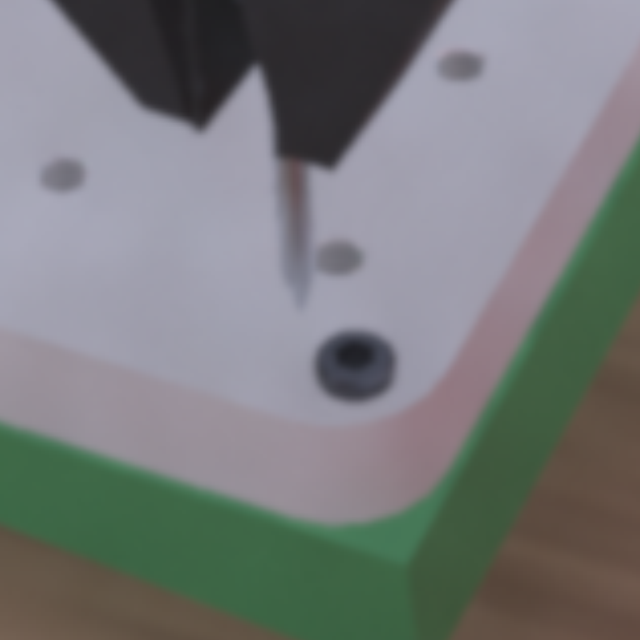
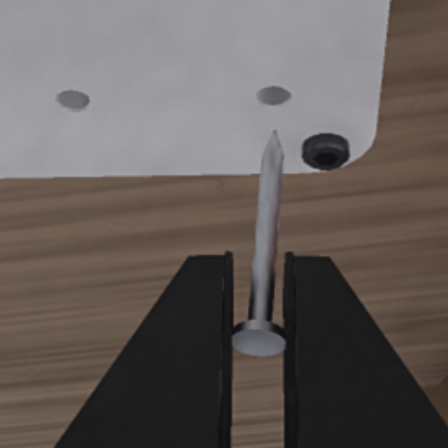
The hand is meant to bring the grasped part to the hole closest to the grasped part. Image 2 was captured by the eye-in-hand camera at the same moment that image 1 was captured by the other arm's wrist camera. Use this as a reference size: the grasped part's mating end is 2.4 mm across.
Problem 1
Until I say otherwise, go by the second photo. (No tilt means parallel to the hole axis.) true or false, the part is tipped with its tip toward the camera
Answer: false

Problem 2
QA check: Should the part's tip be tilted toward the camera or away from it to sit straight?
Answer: The tip should be tilted 5.1° toward the camera.

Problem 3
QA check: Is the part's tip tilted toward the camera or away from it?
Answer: The tip is tilted 5.1° away from the camera.

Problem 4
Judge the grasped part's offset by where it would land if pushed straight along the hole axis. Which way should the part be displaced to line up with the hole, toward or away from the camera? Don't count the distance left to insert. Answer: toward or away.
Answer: toward

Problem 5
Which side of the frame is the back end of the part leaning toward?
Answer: Left

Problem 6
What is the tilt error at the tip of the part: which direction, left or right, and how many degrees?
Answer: Right, 3.8°

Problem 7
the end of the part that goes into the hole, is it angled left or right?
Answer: right
